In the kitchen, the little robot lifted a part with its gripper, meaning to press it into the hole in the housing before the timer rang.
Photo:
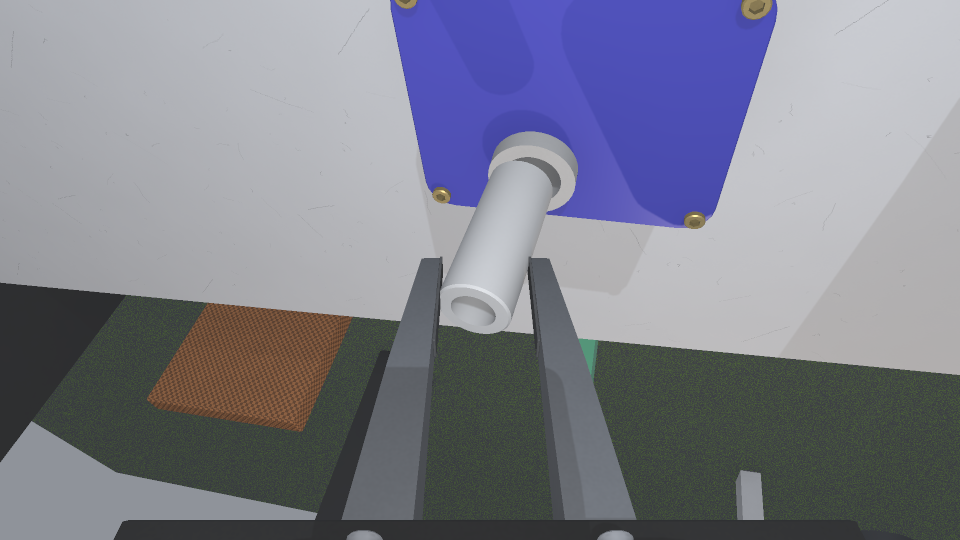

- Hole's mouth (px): [531, 180]
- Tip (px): [520, 186]
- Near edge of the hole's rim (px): [537, 158]
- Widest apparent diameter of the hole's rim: 60 px
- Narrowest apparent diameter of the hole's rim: 44 px
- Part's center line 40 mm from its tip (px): [480, 292]
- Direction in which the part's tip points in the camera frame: [0.29, -0.73, 0.62]
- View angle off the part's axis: 43 degrees
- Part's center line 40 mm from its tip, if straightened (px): [491, 298]
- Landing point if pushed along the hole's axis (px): [529, 154]
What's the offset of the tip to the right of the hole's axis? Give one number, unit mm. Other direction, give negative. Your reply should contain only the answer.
-2
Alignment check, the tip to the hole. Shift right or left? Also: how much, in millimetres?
Right, 2 mm
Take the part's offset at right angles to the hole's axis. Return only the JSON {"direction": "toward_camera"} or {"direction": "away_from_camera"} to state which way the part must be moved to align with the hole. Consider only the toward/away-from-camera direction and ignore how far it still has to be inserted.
{"direction": "away_from_camera"}
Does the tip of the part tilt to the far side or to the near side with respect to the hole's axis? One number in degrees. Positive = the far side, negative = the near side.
1
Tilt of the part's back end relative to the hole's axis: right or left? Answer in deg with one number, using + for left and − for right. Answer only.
4
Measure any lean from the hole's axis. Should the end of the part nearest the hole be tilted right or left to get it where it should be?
left
